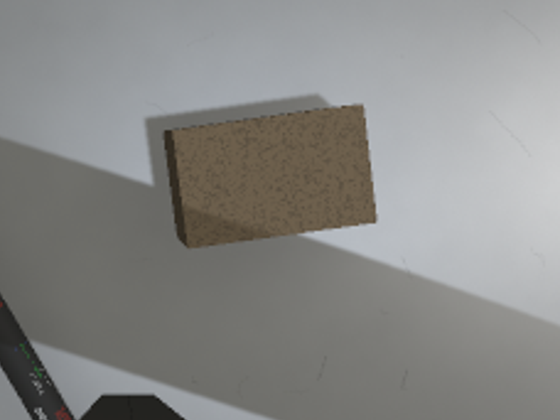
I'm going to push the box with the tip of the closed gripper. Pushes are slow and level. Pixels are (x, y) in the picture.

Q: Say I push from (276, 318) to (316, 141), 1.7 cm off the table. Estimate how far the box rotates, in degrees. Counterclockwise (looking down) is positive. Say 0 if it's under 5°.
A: 36
